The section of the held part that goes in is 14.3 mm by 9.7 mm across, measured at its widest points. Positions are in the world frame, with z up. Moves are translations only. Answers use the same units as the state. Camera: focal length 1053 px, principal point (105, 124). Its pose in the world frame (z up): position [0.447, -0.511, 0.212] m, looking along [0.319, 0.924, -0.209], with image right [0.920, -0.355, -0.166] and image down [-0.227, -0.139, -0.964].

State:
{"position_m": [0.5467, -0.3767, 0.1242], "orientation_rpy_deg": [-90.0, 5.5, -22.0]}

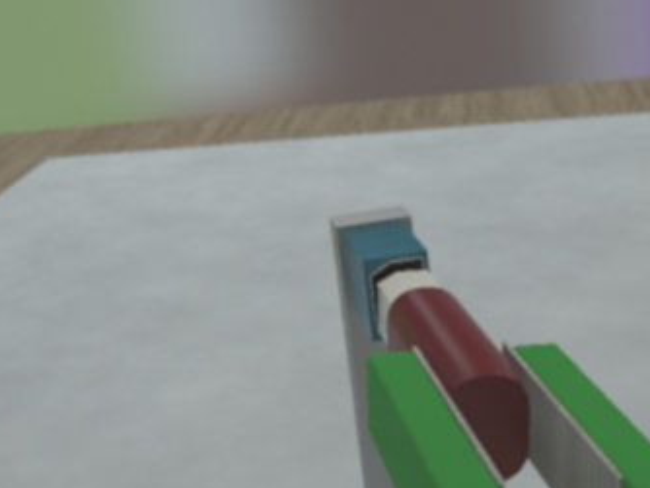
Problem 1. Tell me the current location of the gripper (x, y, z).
[0.5467, -0.3767, 0.1242]
